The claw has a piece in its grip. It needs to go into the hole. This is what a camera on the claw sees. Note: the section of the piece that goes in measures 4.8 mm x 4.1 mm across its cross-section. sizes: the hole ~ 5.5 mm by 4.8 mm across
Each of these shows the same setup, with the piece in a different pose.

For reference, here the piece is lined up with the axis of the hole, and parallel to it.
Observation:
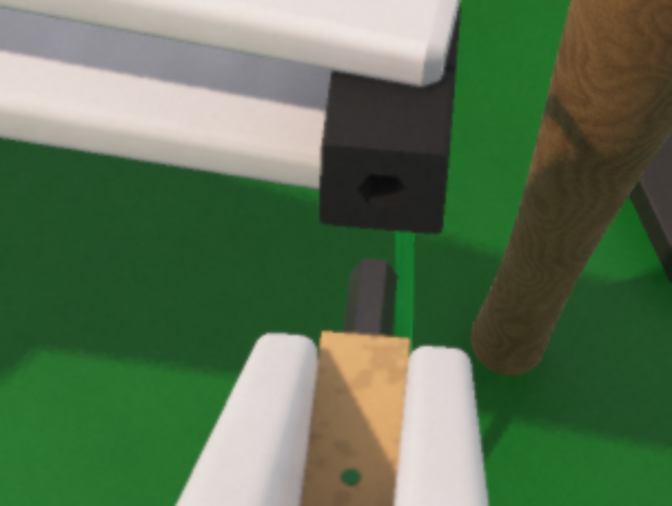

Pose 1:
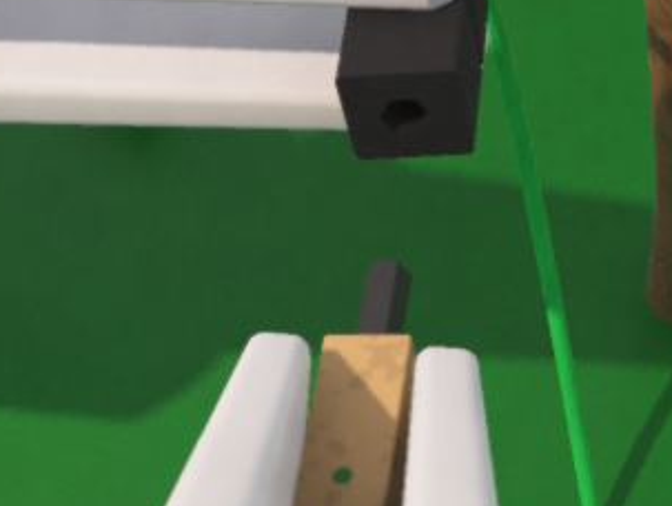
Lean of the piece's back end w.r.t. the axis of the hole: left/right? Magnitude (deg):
2 degrees left
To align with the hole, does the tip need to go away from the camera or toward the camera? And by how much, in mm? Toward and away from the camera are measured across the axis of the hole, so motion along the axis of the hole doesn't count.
2.9 mm toward
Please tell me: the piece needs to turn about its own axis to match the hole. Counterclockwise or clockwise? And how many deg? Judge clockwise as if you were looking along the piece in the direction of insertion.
1 degree counterclockwise
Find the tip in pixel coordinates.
(389, 274)
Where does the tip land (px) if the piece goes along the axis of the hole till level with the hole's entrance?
(407, 136)

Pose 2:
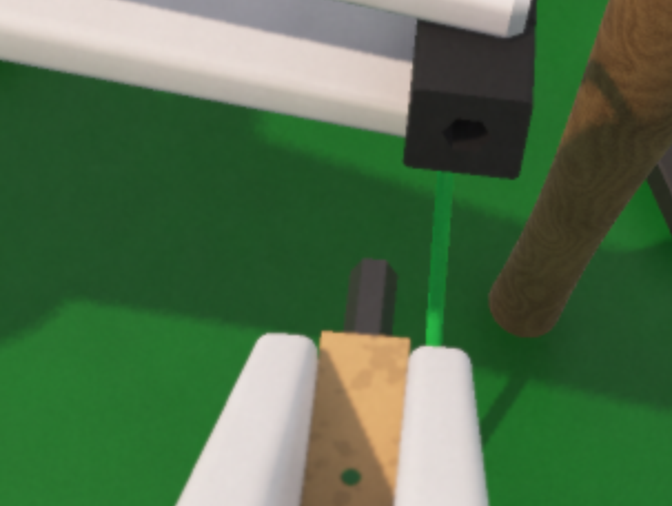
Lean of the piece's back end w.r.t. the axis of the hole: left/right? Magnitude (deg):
0 degrees
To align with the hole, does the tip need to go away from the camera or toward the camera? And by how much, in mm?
3.1 mm away
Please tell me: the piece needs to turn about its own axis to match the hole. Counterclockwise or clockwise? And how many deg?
2 degrees clockwise
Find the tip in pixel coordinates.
(374, 271)
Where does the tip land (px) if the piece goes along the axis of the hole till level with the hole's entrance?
(391, 108)

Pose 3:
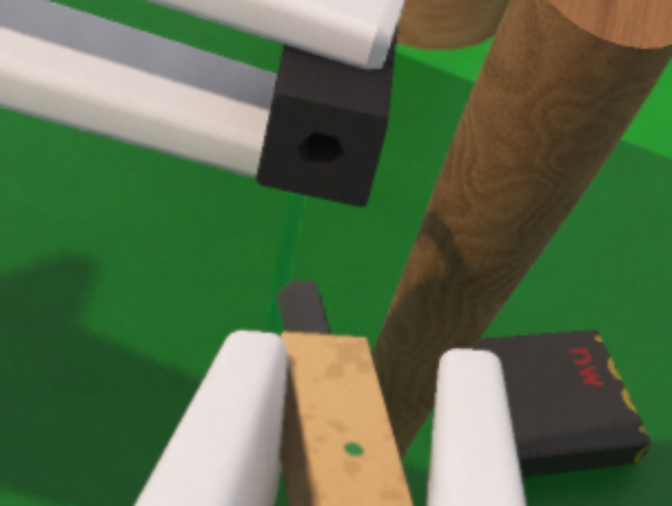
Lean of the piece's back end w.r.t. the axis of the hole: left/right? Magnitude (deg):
14 degrees right
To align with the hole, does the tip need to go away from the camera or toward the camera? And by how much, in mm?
0.2 mm toward
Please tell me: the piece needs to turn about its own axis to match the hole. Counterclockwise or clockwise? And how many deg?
1 degree counterclockwise
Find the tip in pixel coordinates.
(298, 295)
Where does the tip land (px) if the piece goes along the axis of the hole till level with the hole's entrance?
(320, 153)
